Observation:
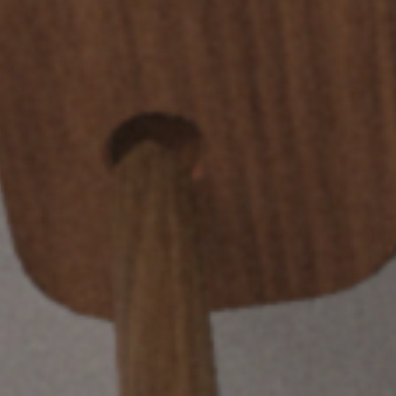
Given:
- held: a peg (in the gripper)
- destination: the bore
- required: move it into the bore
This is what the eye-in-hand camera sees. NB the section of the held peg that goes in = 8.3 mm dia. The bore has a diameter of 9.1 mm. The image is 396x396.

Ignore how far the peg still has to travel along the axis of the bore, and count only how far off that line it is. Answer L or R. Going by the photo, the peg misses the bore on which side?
L
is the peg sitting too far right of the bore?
no
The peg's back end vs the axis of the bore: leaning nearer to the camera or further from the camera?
Nearer
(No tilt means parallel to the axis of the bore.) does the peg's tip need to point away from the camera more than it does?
no
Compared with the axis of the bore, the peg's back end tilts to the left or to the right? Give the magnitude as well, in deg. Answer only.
1 deg right
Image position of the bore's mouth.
[155, 154]
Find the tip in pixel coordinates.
[148, 156]
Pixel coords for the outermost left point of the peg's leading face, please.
[129, 158]
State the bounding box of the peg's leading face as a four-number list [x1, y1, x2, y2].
[129, 140, 168, 173]
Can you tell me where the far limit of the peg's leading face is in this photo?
[149, 172]
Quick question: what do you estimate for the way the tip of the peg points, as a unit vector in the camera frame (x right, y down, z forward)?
[-0.05, -0.44, 0.90]
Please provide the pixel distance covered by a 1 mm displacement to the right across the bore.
10.2
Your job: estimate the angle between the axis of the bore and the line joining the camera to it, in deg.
37
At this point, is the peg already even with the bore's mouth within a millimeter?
Yes
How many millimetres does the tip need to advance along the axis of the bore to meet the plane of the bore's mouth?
0.2 mm
